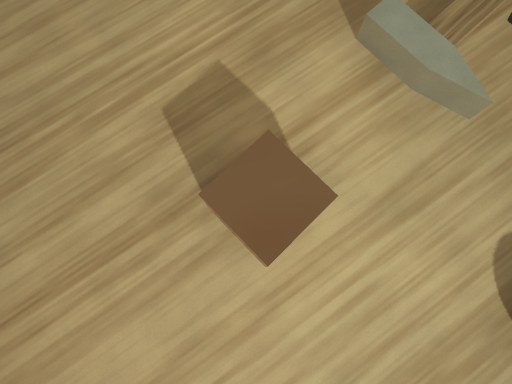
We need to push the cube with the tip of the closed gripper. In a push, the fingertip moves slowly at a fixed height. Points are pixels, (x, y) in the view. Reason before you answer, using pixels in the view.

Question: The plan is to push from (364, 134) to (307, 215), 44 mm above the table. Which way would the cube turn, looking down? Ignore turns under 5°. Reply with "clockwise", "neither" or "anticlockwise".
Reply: Center of mass: (266, 204)
Looking along the push, its line passes 22 mm left of the center of mass.
Pushing on the left turns it clockwise.
Answer: clockwise
